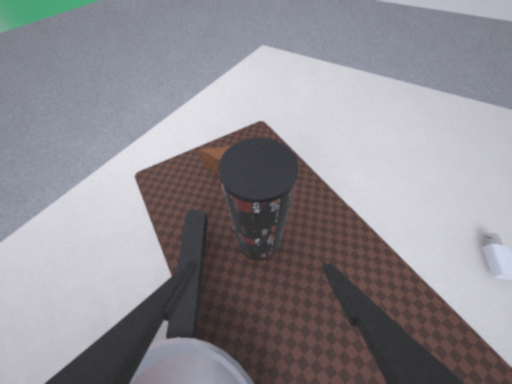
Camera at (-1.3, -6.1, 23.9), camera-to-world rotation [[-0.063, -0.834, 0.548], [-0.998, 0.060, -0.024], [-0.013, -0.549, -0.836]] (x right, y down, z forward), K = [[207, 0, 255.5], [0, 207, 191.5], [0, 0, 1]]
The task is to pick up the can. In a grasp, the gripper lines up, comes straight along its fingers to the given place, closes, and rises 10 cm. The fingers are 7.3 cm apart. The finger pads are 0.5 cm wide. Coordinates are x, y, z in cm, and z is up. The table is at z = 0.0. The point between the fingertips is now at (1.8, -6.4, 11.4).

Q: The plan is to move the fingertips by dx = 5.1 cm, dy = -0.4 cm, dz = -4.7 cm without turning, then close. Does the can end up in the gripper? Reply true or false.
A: true
